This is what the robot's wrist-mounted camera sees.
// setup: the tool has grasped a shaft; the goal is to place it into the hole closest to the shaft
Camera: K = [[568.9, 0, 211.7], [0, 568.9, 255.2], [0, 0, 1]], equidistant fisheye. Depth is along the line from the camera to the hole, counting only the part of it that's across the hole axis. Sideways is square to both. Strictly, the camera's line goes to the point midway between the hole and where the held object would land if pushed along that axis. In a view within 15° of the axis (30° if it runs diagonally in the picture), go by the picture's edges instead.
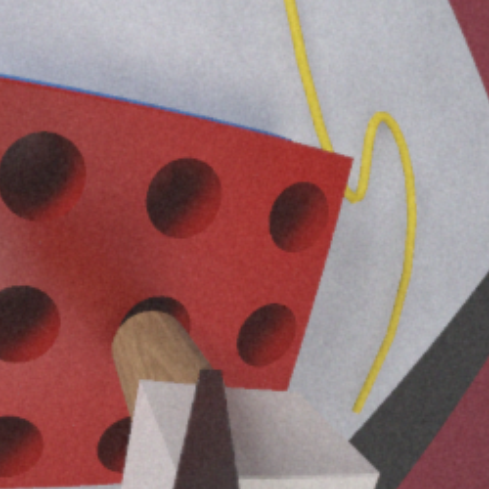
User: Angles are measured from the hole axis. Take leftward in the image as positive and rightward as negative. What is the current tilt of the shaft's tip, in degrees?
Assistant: -4.7°

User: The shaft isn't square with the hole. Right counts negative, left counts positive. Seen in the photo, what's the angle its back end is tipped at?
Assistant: 4.7°

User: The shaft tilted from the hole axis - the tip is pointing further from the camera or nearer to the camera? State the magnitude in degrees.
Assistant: 12.8° further

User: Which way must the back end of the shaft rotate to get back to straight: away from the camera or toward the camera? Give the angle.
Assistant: Away from the camera, 12.8°

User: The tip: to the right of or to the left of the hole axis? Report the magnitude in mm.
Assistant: 5.3 mm left

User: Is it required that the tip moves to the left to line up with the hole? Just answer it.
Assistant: no
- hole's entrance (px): [155, 332]
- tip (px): [151, 348]
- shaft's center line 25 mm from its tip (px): [163, 373]
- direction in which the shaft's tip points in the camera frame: [-0.27, -0.19, 0.95]
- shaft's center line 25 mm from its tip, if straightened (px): [177, 380]
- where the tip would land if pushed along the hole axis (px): [144, 340]
